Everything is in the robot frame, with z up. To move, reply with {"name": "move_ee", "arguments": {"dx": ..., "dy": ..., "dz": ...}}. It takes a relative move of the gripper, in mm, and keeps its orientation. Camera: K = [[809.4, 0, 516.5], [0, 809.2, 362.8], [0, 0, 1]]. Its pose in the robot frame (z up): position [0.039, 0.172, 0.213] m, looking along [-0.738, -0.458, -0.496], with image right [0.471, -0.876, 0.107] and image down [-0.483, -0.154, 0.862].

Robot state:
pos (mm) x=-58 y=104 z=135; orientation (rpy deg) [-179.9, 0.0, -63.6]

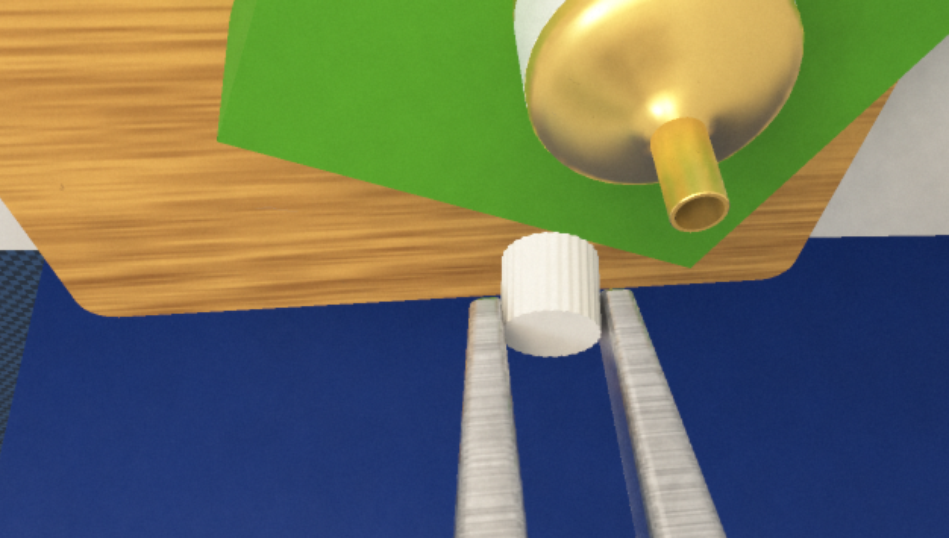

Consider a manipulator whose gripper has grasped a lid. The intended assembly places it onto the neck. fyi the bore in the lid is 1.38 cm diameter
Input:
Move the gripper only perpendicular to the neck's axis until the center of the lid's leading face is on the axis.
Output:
{"name": "move_ee", "arguments": {"dx": 11, "dy": -29, "dz": 0}}
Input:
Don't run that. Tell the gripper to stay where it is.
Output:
{"name": "move_ee", "arguments": {"dx": 0, "dy": 0, "dz": 0}}
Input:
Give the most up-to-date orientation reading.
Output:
[-179.9, 0.0, -63.6]
